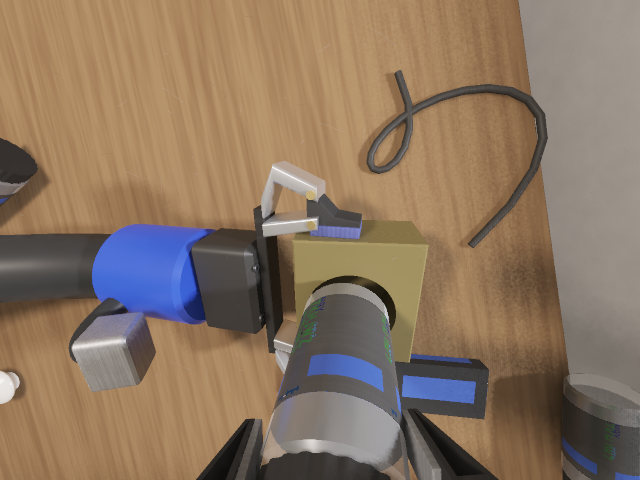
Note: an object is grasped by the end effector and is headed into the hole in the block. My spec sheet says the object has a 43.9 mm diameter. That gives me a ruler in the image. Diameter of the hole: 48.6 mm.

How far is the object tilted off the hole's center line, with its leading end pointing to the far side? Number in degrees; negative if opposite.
-2
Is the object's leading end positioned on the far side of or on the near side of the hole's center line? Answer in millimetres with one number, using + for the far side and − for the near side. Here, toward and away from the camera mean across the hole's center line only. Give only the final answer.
-1
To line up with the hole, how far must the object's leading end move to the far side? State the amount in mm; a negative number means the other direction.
1
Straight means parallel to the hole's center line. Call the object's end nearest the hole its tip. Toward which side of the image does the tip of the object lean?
Right
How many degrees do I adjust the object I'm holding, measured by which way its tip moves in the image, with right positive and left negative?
-2°
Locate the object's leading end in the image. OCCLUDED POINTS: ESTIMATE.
(345, 315)
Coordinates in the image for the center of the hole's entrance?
(350, 314)
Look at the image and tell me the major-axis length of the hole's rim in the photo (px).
90
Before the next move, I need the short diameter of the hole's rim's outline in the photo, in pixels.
73
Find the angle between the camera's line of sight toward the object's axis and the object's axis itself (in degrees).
40
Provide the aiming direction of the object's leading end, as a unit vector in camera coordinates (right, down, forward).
[0.15, -0.41, 0.90]
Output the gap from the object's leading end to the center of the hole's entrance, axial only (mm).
3
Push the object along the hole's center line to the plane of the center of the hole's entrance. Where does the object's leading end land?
(345, 312)
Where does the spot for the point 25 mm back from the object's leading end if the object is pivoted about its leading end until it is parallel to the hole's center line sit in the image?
(344, 351)
